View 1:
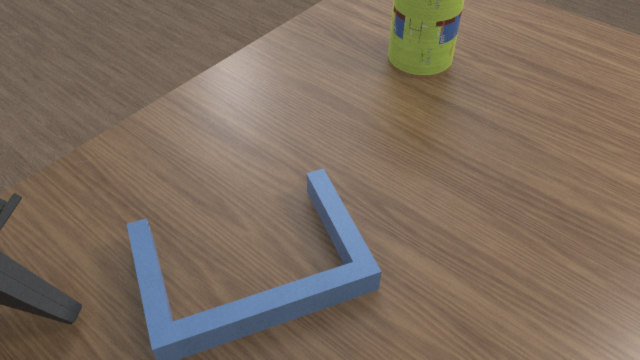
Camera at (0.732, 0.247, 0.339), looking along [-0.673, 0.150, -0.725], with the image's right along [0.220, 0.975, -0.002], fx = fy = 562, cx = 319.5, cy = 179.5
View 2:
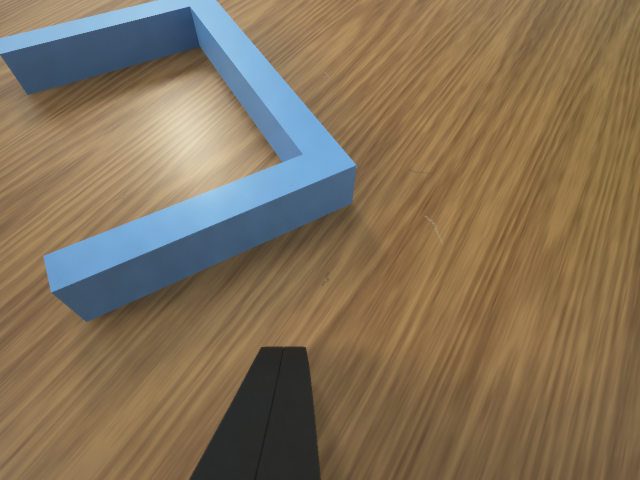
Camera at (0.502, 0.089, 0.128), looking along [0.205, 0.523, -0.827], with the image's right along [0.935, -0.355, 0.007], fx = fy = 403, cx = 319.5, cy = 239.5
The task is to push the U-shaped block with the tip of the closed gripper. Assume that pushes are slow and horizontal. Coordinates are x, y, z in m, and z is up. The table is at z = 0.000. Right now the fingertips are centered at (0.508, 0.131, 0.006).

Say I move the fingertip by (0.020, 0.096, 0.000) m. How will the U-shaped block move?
It slides, and turns counterclockwise by about 10° (seen from above).
